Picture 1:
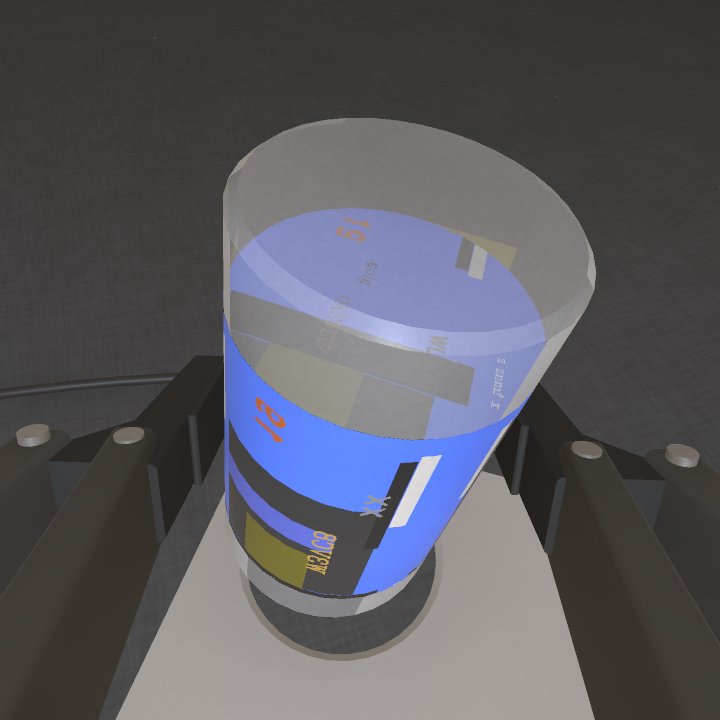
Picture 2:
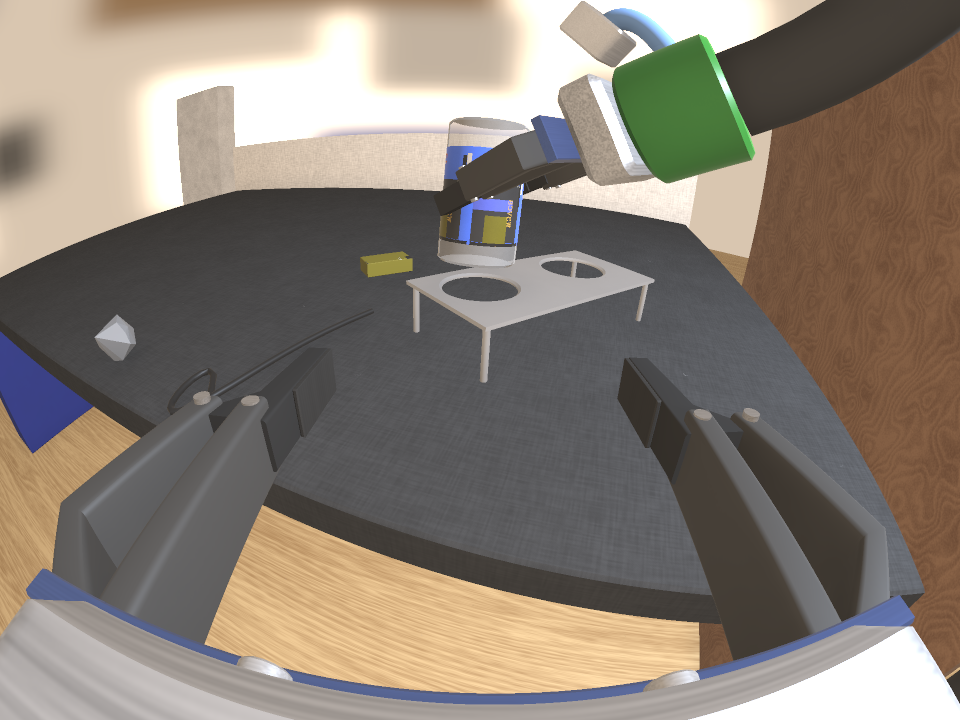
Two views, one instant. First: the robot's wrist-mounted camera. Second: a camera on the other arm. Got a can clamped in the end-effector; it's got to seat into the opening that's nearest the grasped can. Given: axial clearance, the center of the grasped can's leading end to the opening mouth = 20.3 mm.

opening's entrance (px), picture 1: (342, 548)
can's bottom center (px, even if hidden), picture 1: (328, 513)
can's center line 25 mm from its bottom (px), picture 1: (342, 467)
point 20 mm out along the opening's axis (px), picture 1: (344, 520)
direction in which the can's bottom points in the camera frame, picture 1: [-0.17, 0.66, 0.74]
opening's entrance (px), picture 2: (480, 285)
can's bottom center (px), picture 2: (476, 260)
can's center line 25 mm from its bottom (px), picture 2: (479, 227)
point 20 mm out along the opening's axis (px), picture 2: (481, 260)
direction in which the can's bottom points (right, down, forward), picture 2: [-0.10, 0.92, 0.38]
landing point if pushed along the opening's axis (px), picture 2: (474, 286)
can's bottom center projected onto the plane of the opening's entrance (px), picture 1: (328, 542)

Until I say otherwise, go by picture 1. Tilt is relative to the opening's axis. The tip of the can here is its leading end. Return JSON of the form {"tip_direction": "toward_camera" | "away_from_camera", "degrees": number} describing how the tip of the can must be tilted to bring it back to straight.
{"tip_direction": "away_from_camera", "degrees": 2}

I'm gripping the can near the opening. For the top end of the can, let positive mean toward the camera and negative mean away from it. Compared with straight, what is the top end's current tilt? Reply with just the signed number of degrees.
-2

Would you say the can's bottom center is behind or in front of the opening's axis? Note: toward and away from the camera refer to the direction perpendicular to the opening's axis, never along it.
behind

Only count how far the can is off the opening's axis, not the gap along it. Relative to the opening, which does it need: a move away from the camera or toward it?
toward

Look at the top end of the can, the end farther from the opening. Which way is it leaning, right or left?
Right

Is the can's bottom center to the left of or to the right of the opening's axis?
left

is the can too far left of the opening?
yes

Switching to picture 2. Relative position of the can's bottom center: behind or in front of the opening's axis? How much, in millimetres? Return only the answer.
2.3 mm in front
